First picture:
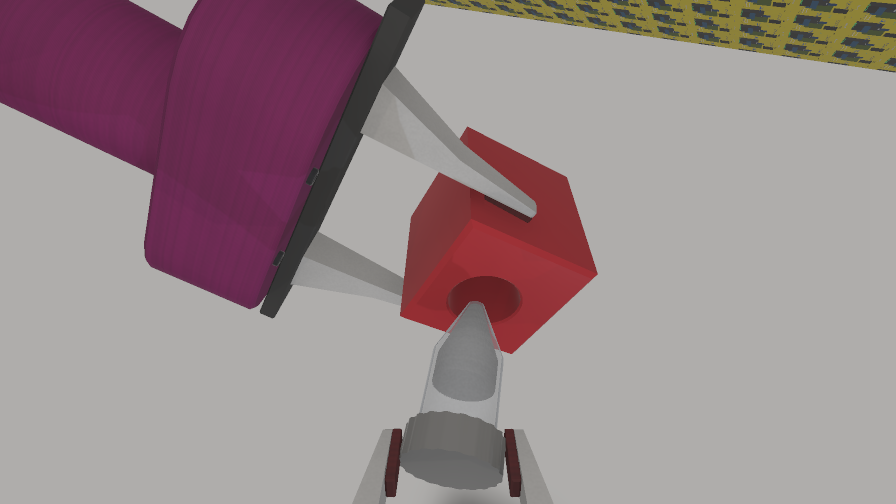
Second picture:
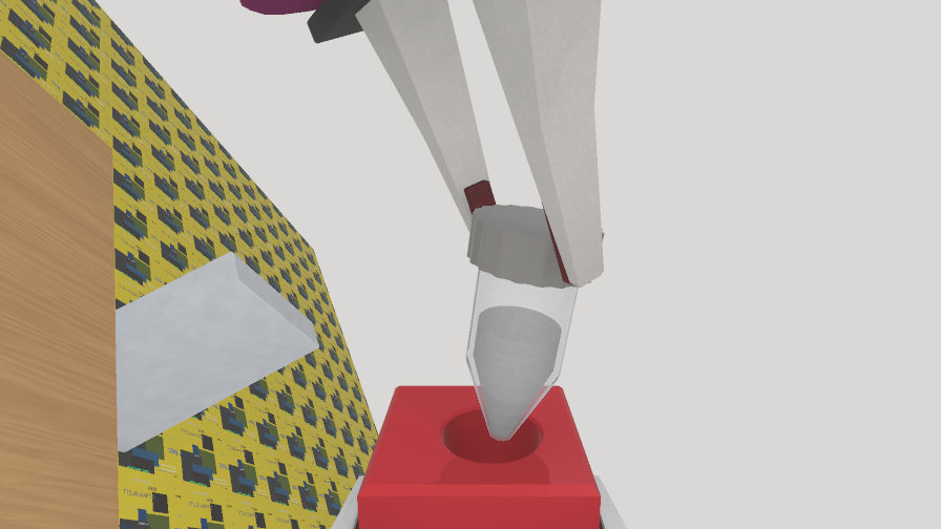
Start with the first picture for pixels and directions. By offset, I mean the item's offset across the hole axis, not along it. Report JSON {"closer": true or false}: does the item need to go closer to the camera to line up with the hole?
{"closer": true}

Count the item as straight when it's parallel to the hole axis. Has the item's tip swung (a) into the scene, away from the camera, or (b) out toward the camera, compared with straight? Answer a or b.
b

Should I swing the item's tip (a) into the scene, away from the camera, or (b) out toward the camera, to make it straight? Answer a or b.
a

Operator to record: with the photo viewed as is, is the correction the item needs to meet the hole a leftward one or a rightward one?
Rightward

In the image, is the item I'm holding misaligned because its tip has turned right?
Yes

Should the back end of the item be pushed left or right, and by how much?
Right, 9.3°
